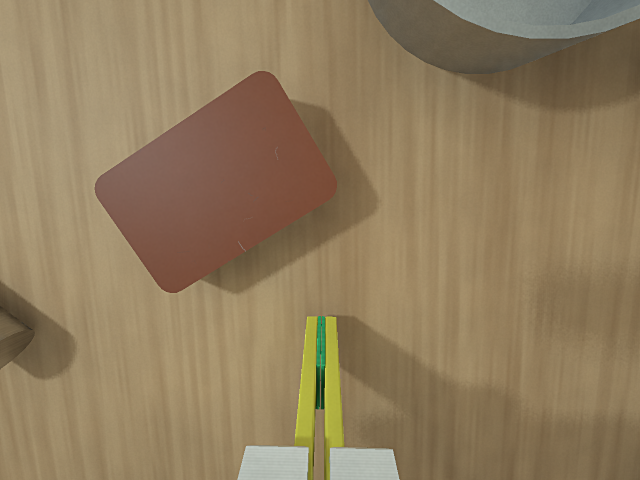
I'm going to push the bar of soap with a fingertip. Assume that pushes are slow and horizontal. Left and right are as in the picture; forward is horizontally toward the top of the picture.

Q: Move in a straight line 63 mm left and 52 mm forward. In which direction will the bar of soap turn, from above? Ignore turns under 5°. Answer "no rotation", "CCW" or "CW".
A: CW

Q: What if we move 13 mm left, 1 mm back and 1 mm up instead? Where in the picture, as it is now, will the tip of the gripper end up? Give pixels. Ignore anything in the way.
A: [292, 338]
